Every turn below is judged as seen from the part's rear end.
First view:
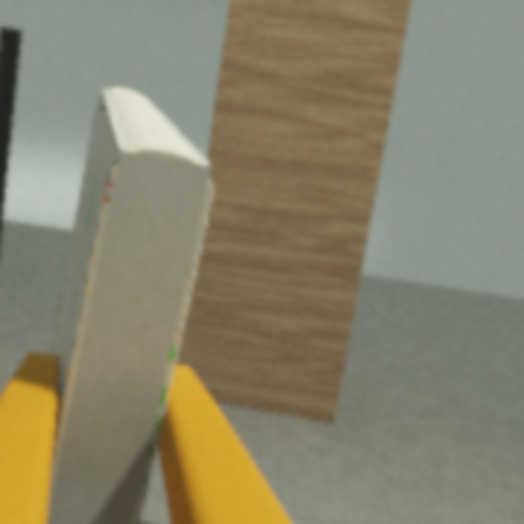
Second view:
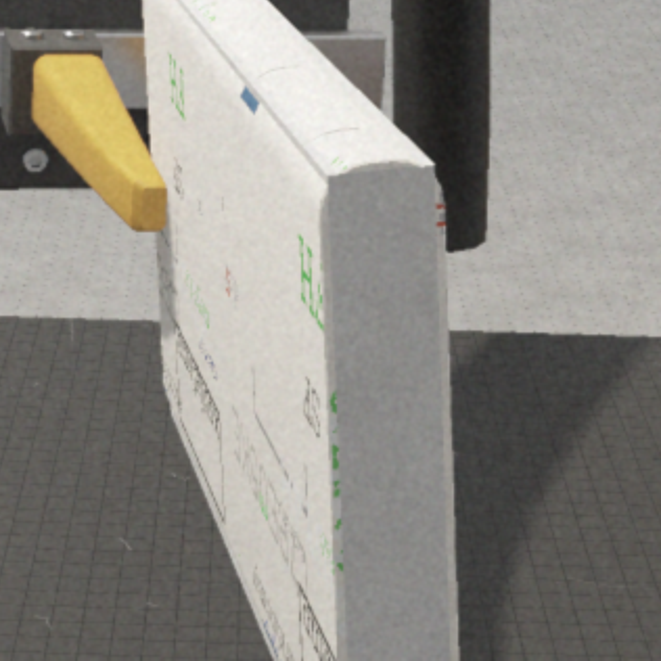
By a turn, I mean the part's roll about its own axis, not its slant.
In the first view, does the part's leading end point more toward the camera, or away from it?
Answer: Away
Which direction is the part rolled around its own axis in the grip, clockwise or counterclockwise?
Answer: Clockwise
